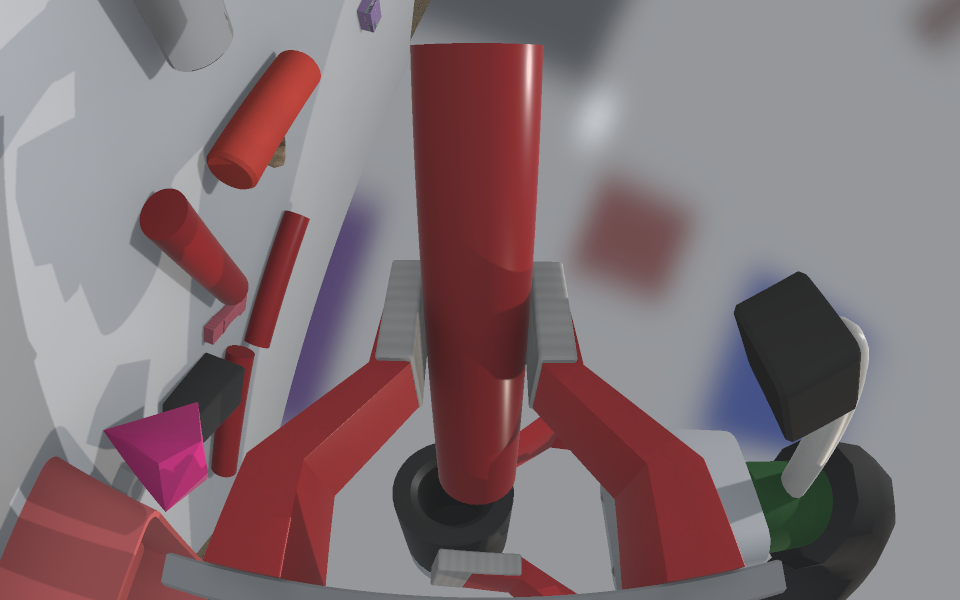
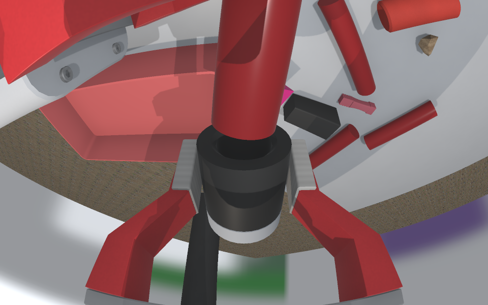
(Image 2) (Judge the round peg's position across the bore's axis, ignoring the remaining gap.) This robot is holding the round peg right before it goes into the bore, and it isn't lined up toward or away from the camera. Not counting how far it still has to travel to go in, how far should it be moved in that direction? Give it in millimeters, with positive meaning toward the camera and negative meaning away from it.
-8 mm
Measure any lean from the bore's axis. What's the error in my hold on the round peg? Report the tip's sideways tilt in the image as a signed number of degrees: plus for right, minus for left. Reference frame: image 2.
-7°
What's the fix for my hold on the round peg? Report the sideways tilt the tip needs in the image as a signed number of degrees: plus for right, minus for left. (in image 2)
7°
